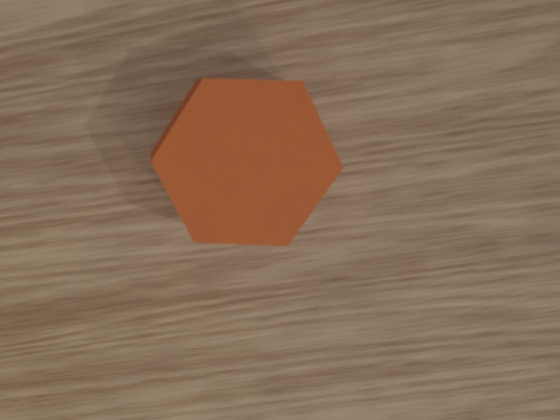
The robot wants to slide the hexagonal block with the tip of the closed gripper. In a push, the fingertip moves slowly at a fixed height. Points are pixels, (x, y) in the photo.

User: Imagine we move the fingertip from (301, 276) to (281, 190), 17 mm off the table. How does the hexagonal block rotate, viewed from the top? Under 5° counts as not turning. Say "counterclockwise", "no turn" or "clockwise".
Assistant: counterclockwise
